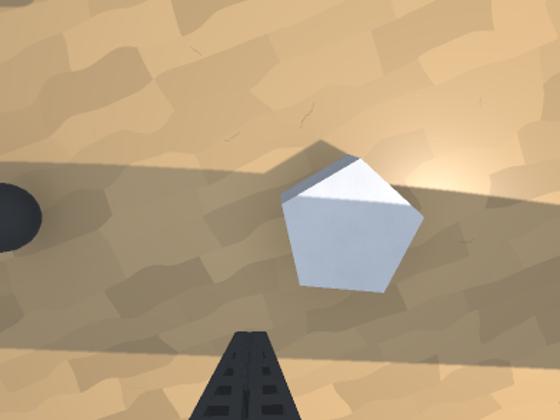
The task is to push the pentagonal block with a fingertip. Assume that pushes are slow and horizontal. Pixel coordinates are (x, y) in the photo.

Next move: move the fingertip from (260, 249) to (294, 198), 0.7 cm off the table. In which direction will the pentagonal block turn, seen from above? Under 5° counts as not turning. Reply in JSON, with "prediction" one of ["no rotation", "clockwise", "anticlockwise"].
{"prediction": "clockwise"}

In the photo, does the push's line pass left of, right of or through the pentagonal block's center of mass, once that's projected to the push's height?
Left of it

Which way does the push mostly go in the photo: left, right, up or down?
up
